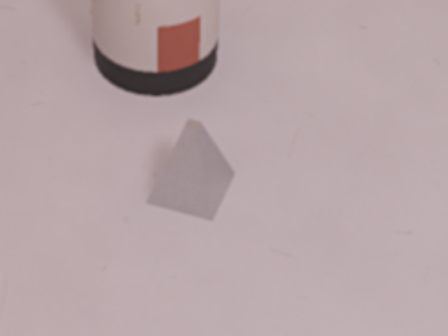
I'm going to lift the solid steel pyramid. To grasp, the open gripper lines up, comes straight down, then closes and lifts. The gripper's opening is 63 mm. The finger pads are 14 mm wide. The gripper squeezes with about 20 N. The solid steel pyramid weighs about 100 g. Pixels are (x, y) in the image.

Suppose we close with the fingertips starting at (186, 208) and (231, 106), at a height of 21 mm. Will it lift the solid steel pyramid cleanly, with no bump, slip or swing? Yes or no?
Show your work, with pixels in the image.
Way in: clear.
The fingers overlap it by 16 mm from their tips.
Width at the pads: 15 mm
Once gripped, the pads press on it about 20° from head-on.
Weight: about 100 g
Center of mass: (191, 169), 4 mm horizontally from the middle of where it's gripped
The pads can hold that.
Answer: Yes
